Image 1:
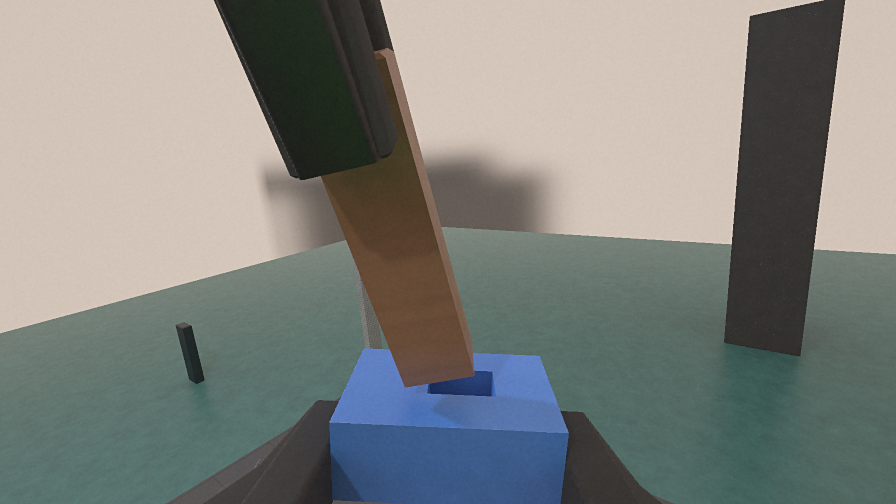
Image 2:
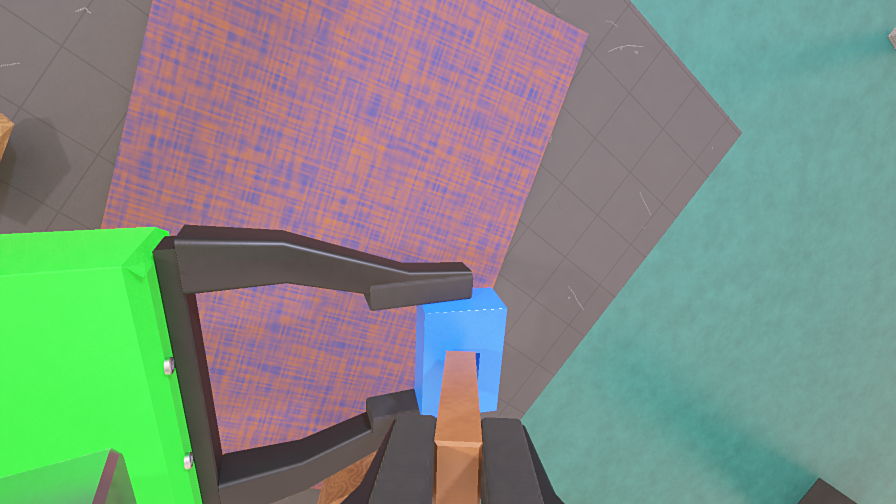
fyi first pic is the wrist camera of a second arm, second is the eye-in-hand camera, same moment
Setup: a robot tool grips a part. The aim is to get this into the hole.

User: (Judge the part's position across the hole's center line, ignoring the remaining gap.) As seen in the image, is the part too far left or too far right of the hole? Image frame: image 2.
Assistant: Too far left
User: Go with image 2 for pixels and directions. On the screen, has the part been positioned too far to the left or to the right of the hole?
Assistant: It has been positioned too far to the left.
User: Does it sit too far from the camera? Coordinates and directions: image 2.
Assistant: No.
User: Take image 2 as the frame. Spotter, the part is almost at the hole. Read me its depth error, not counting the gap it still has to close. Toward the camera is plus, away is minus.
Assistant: +6 mm
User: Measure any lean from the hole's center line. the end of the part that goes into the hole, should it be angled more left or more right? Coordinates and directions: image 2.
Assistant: left
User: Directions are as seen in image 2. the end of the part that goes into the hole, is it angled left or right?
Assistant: right
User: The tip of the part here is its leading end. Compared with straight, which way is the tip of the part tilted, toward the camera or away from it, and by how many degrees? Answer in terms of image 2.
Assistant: Away from the camera, 20°
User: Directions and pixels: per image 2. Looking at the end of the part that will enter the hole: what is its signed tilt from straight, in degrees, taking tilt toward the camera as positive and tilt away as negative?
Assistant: -20°
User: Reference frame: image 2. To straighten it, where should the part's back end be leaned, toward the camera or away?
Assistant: It should be leaned away from the camera.
